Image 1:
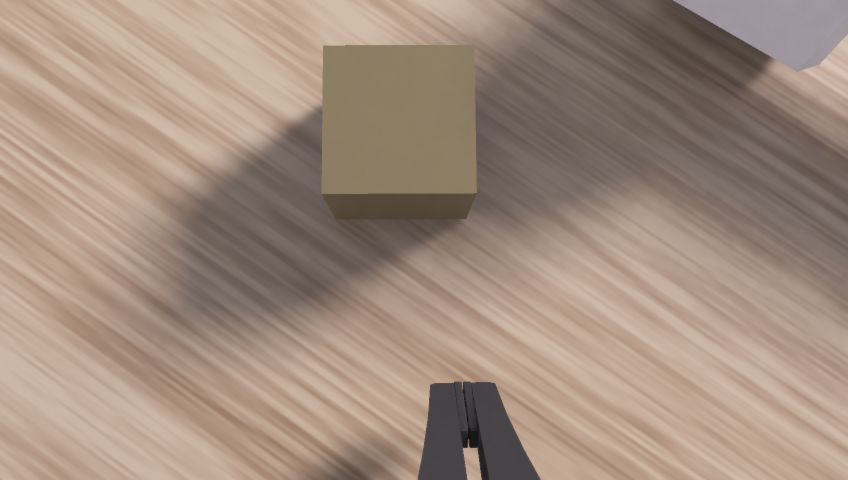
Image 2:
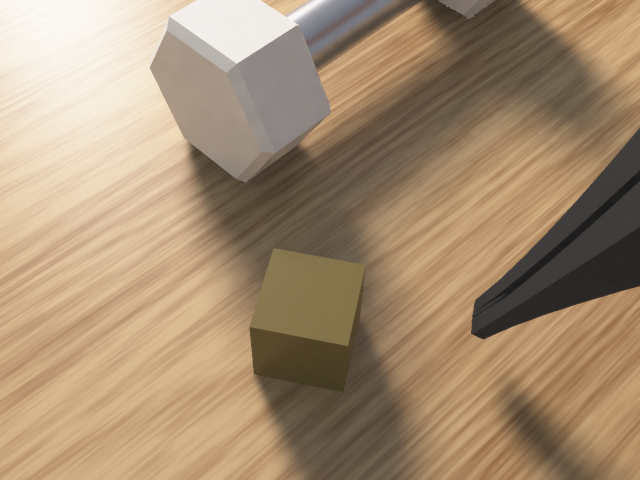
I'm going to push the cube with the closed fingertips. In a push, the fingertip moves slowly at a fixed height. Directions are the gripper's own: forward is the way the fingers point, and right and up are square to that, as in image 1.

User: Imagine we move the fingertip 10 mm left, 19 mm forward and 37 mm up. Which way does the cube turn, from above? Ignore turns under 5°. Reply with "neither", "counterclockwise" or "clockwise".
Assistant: neither

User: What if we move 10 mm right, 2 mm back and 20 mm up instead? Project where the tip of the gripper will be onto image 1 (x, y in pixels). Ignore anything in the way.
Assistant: (517, 300)
